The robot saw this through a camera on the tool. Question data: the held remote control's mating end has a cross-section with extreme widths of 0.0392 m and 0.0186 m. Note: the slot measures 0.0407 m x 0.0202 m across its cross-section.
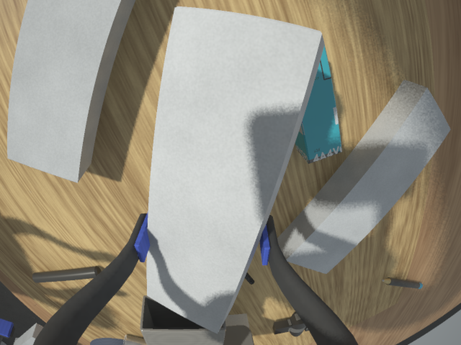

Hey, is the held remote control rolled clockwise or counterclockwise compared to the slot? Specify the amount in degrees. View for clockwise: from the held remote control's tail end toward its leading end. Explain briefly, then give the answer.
Across its leading end, its midline runs from [158, 285] to [223, 319]
Matched to the slot, that would run from [151, 299] to [226, 304]
So it's rolled about 31° clockwise
=> Clockwise, 31°
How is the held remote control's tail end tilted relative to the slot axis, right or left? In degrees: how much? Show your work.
Leading end at [189, 302]
50 mm back along its center line: [204, 231]
If it were straight, that would be at [186, 230]
The difference has a component of 18.7 px right
At about 2.68 px/mm, that's 18.7 / 2.68 = 7.0 mm
Its tail end leans asin(7.0 / 50) = 8° that way, so its leading end points left
=> Right, 8°
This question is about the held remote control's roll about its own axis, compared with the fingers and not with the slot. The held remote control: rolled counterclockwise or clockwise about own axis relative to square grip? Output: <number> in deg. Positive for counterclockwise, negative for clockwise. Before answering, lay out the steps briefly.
Across its leading end, its midline runs from [158, 285] to [223, 319]
Square in the fingers, that would run from [152, 295] to [227, 308]
So it's rolled about 23° clockwise
=> -23
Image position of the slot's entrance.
[182, 312]
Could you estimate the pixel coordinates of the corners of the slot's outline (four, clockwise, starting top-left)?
[145, 296], [219, 296], [223, 327], [142, 328]
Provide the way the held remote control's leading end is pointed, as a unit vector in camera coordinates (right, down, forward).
[-0.22, 0.87, 0.45]
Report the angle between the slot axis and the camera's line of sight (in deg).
30°
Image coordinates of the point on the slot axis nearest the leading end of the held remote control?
[181, 305]
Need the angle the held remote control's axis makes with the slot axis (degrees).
8°
